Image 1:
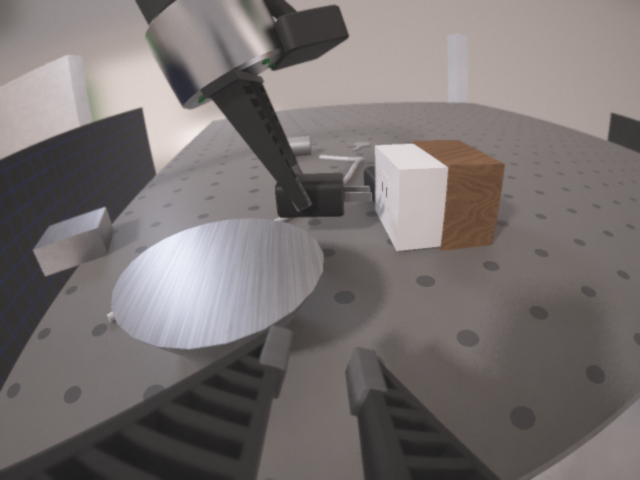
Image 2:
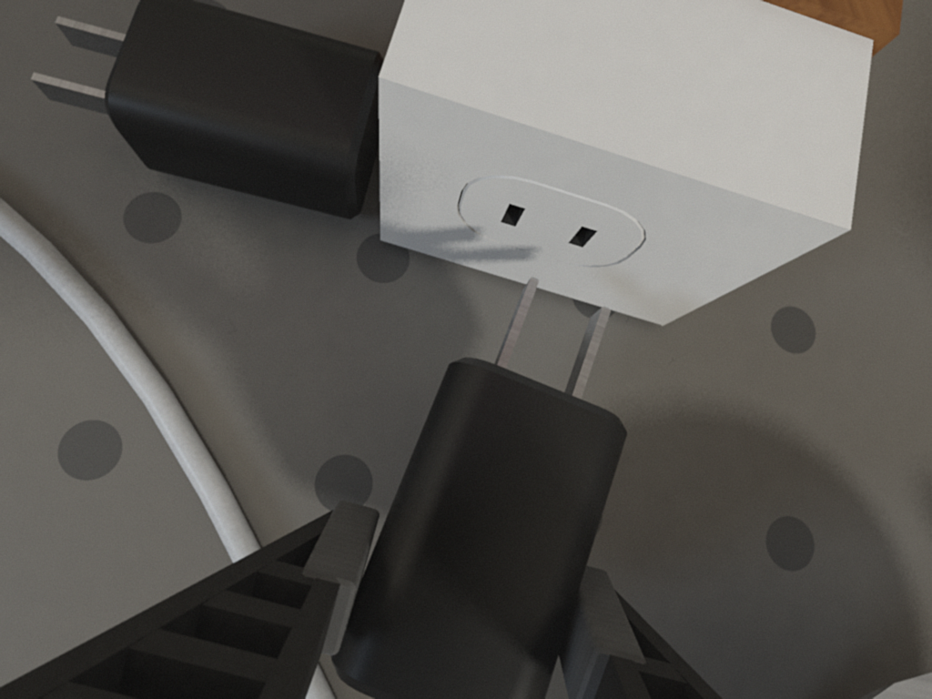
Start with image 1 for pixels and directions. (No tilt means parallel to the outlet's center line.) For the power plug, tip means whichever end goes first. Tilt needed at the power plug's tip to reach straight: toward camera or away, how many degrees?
Away, 6°
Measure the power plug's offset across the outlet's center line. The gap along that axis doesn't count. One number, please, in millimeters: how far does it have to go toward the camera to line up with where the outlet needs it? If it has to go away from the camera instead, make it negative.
-6 mm
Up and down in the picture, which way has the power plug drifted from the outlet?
Down
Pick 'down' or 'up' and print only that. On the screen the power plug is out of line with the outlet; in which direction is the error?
down
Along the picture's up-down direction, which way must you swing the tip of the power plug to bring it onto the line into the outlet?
Upward
